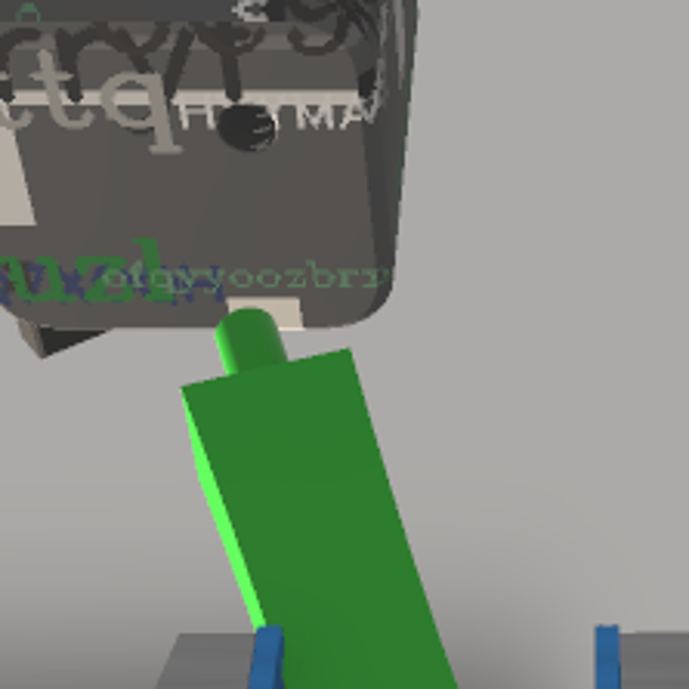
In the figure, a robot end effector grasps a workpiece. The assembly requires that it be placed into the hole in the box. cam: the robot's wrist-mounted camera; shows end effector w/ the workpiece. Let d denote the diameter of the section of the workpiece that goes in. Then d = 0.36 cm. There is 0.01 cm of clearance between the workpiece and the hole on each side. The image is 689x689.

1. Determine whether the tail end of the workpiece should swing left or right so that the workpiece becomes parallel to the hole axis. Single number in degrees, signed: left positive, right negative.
19
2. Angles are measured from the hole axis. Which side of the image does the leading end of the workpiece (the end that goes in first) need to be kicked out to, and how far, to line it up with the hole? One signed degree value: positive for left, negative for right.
-19°
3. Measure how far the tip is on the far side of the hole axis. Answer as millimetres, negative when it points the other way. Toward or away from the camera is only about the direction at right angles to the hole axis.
-2.7
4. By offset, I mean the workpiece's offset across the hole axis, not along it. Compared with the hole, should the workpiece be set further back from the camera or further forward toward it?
Further back
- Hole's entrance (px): (247, 128)
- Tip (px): (245, 329)
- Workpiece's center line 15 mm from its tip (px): (308, 520)
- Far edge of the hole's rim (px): (243, 151)
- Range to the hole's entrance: 14.9 cm
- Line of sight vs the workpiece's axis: 45°
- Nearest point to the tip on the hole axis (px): (207, 358)
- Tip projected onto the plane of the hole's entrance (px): (281, 99)
